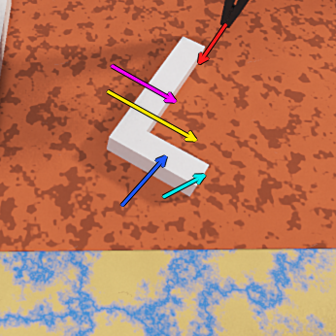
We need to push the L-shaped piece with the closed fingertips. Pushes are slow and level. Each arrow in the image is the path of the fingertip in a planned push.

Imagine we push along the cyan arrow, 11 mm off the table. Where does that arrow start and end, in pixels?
From (164, 196) to (203, 175)

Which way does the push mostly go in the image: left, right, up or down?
right

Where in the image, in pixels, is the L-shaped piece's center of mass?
(160, 115)

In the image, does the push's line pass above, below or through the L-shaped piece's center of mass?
Below it

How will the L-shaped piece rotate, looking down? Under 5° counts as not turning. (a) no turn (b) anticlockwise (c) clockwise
b
